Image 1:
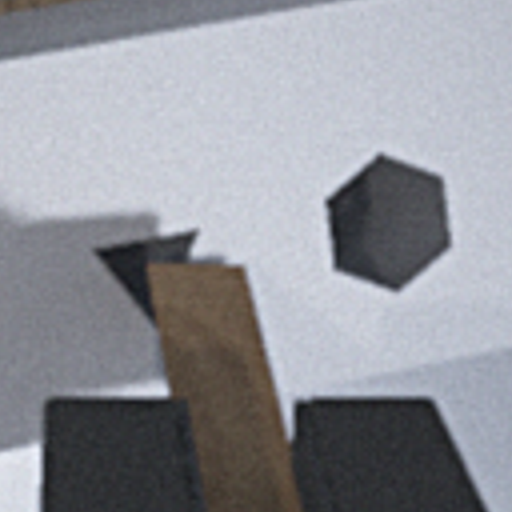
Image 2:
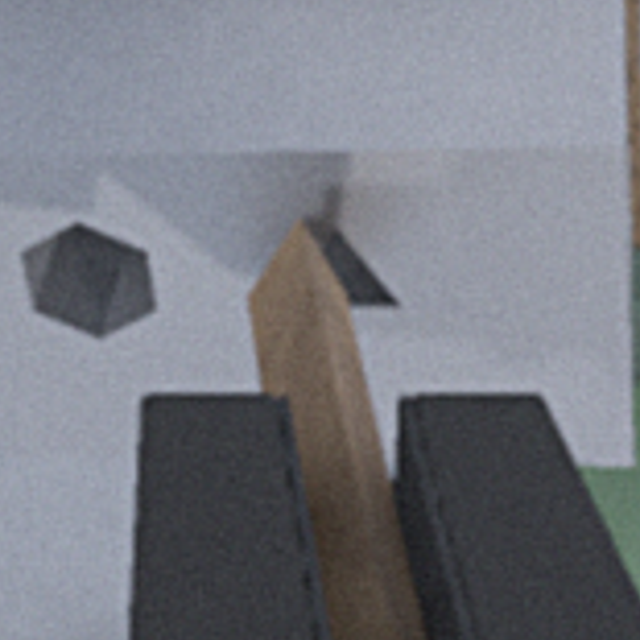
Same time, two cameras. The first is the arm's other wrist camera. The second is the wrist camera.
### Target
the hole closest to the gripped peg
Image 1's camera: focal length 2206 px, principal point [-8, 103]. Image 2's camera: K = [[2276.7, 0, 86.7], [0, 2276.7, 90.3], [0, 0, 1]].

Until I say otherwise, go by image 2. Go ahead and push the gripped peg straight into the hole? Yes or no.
No. Swing the gripped peg's tail end 10 degrees to the left and 14 degrees further from the camera, pivoting on its tip. Roll it 8 degrees anticlockwise, as seen from its tail end. Move the gripped peg 3.9 mm to the right and 1.3 mm further from the camera. Then push it straight in.
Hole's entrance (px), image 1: [150, 270]
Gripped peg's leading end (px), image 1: [195, 289]
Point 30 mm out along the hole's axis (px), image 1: [254, 350]
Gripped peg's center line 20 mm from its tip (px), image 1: [217, 397]
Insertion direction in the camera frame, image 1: [-0.19, -0.13, 0.97]
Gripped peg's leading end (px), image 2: [297, 270]
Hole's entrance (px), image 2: [342, 281]
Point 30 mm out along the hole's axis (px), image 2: [302, 526]
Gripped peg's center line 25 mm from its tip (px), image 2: [326, 412]
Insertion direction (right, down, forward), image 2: [0.19, -0.55, 0.81]
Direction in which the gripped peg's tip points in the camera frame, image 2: [0.00, -0.35, 0.94]
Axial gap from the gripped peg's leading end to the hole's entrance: 1.3 mm
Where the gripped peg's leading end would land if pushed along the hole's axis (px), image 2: [299, 261]
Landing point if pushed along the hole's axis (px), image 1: [191, 286]
